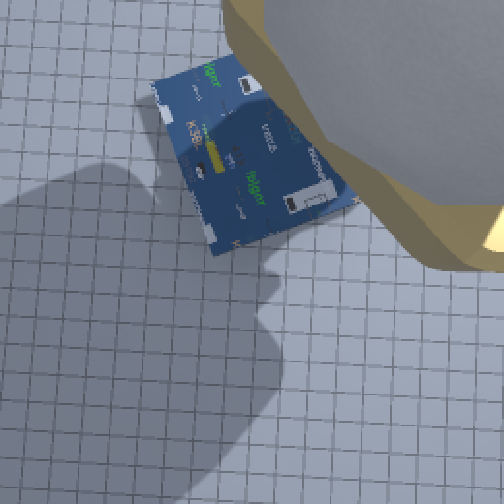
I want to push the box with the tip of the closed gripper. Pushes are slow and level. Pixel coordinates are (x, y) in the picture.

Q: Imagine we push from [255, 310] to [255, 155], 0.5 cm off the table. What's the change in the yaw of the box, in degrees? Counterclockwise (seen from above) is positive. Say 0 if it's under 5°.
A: 0

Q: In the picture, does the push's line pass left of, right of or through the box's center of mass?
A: Through it

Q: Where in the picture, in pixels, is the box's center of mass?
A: [257, 144]

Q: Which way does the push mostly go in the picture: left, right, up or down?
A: up
